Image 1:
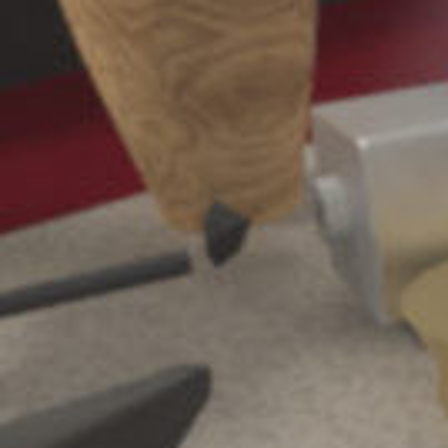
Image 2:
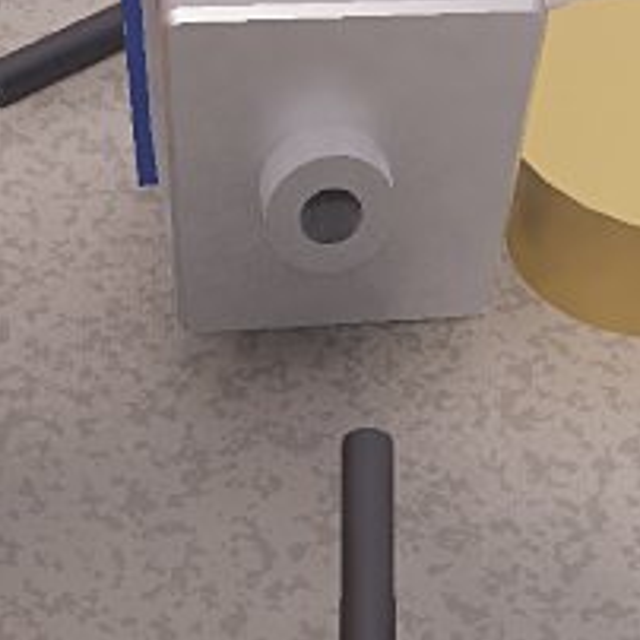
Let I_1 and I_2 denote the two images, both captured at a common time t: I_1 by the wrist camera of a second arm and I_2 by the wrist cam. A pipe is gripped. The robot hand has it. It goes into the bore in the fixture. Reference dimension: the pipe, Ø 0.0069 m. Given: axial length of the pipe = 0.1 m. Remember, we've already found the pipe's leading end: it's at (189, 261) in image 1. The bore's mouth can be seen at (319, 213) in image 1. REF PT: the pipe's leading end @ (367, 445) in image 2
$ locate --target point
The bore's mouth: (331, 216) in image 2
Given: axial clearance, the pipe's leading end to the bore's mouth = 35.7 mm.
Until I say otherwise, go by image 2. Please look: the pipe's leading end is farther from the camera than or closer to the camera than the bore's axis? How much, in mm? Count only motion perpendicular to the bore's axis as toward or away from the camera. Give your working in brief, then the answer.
Image 2: tip at (367, 445), bore at (331, 216)
Image 1: tip at (189, 261), bore at (319, 213)
Let g be the gap along the axis, d the offset away from image 2's camera, and s the offset to the right in image 2
s ≈ -1.5 mm
In image 2 it looks 26.7 mm out along the axis: 0.64 g + 0.77 d = 26.7
In image 1 it looks 35.3 mm out along the axis: 0.98 g + 0.02 d - 0.21 s = 35.3
Solving: g = 35.6 mm, d = 5.1 mm
Answer: Farther, 5.1 mm
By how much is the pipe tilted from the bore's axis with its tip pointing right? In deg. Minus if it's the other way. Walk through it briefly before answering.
Tip at (367, 445)
20 mm back along its center line: (367, 576)
If it were straight, that would be at (393, 569)
The difference has a component of 26.9 px left
At about 8.04 px/mm, that's 26.9 / 8.04 = 3.3 mm
Its rear end leans asin(3.3 / 20) = 9° that way, so its tip points right
Answer: 9
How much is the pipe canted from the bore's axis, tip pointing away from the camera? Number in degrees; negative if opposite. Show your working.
If it were straight, the pipe would be seen about 48° from end-on
It's seen about 51° from end-on
Its rear end leans 51 - 48 = 3° farther from the camera, so its tip points closer to the camera
Answer: -3
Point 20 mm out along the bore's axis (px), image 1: (245, 229)
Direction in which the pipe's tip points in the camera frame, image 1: [0.97, -0.24, 0.10]
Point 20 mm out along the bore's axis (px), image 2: (353, 323)
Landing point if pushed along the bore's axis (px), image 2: (327, 250)
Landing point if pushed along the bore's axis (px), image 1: (322, 232)
